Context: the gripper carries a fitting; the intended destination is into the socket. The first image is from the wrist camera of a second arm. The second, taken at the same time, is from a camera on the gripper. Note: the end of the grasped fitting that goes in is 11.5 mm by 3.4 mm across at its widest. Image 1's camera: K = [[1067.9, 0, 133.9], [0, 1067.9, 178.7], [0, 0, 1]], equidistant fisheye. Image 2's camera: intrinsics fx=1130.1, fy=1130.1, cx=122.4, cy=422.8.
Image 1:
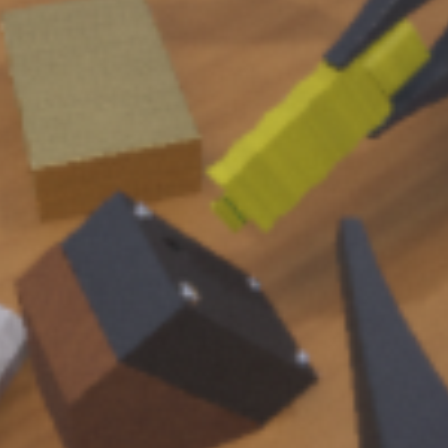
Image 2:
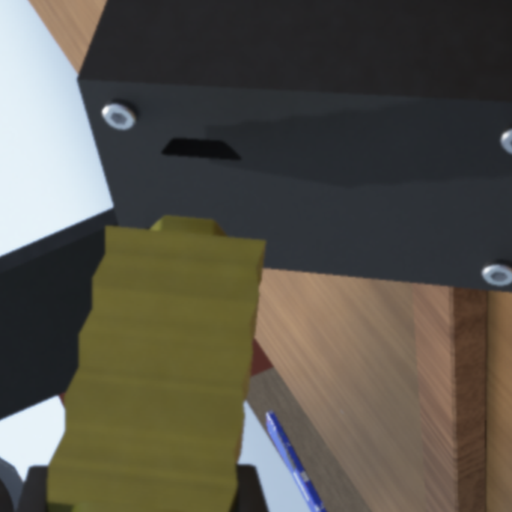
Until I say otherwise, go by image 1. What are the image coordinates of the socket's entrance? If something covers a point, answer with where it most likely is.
[176, 247]

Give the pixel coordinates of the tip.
[220, 218]

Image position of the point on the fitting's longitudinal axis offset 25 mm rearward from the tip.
[295, 146]

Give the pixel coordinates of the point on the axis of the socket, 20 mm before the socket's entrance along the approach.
[236, 192]

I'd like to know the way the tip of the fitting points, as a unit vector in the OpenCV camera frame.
[-0.73, 0.69, 0.04]

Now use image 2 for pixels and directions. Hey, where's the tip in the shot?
[189, 226]

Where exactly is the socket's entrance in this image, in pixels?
[199, 148]

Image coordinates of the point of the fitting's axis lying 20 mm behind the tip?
[170, 333]

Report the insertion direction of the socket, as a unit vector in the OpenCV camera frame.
[0.26, -0.86, 0.45]

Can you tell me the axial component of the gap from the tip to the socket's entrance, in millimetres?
12.8

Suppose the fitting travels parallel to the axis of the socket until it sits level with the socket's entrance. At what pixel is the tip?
[209, 156]

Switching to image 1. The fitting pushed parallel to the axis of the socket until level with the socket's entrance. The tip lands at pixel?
[181, 253]

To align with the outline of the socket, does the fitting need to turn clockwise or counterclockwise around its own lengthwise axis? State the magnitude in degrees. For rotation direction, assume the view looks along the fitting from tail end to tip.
8° counterclockwise

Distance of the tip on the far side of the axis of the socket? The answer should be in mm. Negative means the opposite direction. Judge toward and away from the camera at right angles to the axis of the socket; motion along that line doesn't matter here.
0.1

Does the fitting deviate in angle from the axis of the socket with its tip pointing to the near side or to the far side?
Near side

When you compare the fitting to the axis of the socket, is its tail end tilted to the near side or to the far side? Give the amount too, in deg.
11° to the far side
